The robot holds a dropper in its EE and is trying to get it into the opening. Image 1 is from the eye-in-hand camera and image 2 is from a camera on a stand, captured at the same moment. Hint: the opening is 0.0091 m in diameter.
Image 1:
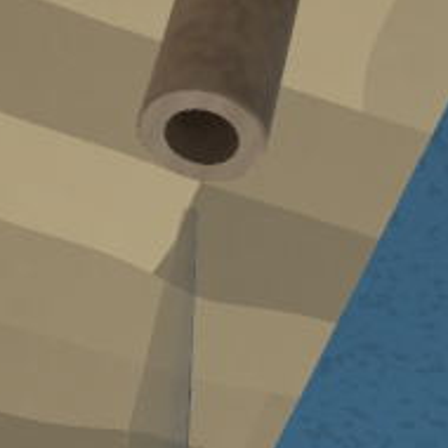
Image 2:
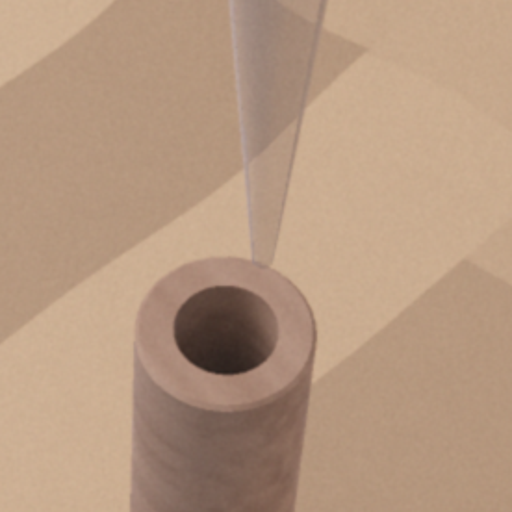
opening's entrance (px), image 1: (201, 137)
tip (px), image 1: (190, 213)
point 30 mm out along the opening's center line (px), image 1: (149, 332)
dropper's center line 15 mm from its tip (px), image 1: (175, 316)
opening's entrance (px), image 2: (226, 329)
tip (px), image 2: (262, 259)
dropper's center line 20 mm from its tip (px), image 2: (270, 125)
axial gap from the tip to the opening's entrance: 15.6 mm
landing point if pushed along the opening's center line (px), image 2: (252, 363)
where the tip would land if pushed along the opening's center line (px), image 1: (215, 116)

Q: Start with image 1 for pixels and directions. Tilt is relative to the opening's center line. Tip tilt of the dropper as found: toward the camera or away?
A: As found, the tip is tilted 2° away from the camera.

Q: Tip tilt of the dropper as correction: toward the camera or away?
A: As correction, the tip should be tilted 2° toward the camera.

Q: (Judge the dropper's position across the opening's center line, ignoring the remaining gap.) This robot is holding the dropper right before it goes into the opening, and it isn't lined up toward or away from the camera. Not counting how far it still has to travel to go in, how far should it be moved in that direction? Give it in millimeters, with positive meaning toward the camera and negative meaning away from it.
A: -3.8 mm

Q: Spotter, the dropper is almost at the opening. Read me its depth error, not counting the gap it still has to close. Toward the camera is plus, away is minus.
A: +3.8 mm

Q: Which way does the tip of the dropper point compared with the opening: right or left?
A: Left

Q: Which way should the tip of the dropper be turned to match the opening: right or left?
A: Right

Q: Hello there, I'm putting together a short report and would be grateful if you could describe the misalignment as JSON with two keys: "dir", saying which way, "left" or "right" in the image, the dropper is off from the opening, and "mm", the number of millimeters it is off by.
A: {"dir": "right", "mm": 0.9}

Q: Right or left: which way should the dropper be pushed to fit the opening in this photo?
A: It should be pushed to the left.

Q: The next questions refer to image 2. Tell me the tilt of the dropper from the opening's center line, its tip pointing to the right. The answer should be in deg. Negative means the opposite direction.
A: +1

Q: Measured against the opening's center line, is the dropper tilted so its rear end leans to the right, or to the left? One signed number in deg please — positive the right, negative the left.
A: -1
